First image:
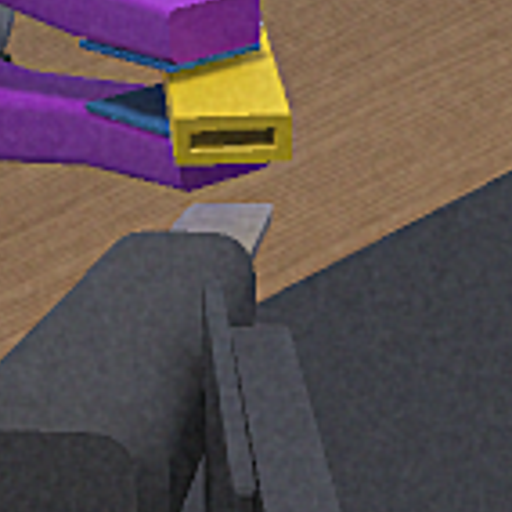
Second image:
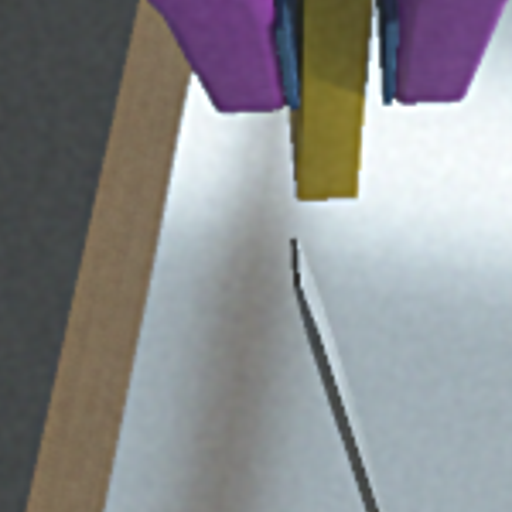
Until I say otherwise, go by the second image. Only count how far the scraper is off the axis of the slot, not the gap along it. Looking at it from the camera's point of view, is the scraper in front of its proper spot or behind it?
front
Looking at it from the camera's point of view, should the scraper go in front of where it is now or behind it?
behind
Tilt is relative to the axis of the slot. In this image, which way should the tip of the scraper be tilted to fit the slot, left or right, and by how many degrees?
Right, 17.0 degrees
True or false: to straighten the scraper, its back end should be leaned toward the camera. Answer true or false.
false
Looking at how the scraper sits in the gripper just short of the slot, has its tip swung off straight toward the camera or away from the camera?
Its tip has swung 8.2° away from the camera.
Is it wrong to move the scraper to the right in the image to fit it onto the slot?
No
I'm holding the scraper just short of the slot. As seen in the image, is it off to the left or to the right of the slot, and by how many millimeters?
To the left, 3 mm
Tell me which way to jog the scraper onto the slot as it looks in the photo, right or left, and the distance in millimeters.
Right, 3 millimeters
